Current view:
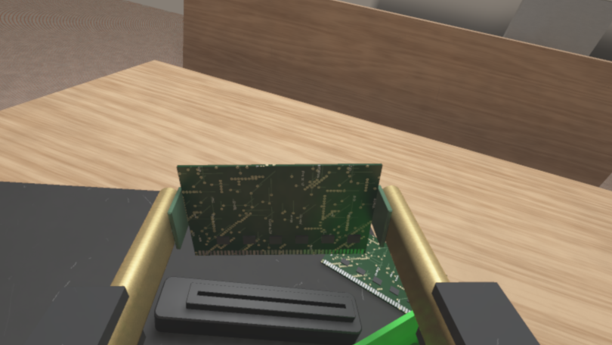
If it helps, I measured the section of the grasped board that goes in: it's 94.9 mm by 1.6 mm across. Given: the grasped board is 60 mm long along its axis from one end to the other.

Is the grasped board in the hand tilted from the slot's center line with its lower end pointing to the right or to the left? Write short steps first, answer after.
Lower end at [280, 253]
50 mm back along its center line: [279, 182]
If it were straight, that would be at [298, 184]
The difference has a component of 18.6 px to the left
At about 2.09 px/mm, that's 18.6 / 2.09 = 8.9 mm
Its back end leans asin(8.9 / 50) = 10° that way, so its lower end points to the right
Answer: right
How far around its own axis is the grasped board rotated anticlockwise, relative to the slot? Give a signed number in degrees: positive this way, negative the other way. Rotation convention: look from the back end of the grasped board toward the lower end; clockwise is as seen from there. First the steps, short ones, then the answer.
Across its lower end, its midline runs from [200, 254] to [360, 253]
Matched to the slot, that would run from [199, 255] to [360, 252]
So it's rolled about 1° clockwise
Answer: -1
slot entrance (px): [273, 299]
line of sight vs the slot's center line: 33°
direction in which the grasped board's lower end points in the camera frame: [0.00, 0.86, 0.50]
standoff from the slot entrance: 45.6 mm
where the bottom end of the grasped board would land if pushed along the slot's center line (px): [268, 301]
